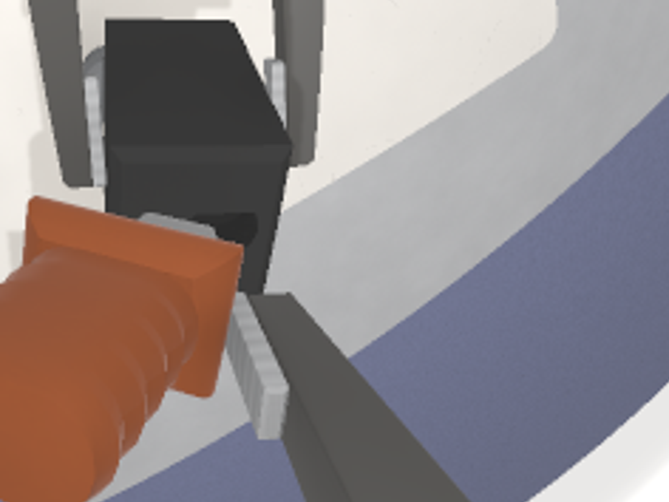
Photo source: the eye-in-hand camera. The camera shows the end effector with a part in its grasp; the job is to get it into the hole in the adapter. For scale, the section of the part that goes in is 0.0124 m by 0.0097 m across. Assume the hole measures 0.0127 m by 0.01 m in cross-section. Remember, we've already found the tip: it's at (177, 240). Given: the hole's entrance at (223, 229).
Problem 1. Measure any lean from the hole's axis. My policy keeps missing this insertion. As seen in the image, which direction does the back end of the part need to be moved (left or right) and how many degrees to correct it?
Right, 17 degrees

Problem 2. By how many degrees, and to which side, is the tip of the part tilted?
17° to the right

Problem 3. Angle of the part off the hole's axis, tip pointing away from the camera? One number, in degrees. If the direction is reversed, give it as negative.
27

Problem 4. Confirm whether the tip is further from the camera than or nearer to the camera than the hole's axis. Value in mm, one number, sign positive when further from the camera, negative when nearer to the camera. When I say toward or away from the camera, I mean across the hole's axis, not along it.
-11.2

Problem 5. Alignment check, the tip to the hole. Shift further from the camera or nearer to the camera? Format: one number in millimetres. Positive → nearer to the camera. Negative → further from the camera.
-11.2

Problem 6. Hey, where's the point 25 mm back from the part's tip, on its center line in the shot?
(116, 302)

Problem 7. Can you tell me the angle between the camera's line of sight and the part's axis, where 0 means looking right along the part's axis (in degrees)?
24

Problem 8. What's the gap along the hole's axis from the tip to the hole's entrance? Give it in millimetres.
13.1 mm

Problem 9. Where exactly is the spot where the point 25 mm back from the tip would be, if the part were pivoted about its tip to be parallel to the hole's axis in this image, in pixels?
(198, 372)
